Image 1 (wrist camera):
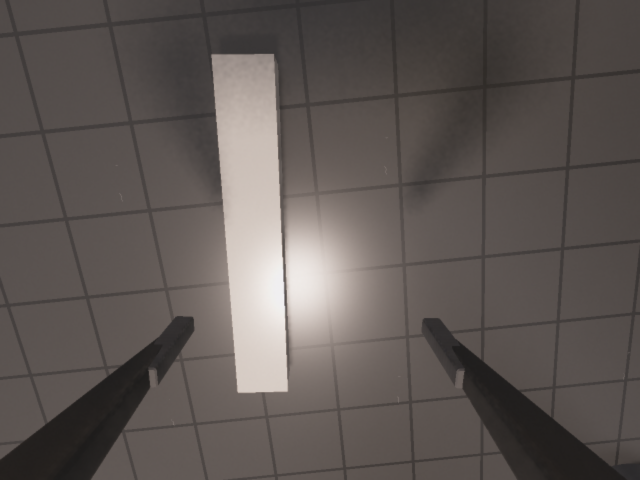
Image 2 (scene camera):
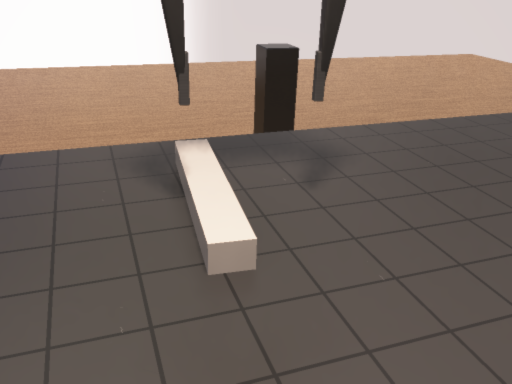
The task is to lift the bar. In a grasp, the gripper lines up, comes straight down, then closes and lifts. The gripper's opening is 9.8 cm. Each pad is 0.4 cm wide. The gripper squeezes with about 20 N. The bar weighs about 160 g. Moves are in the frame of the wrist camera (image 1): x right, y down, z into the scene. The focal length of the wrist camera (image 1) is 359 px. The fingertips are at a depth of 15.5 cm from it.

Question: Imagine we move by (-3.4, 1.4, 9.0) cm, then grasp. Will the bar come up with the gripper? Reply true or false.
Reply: true

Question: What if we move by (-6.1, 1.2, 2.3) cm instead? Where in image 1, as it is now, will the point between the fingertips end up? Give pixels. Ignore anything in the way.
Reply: (186, 337)
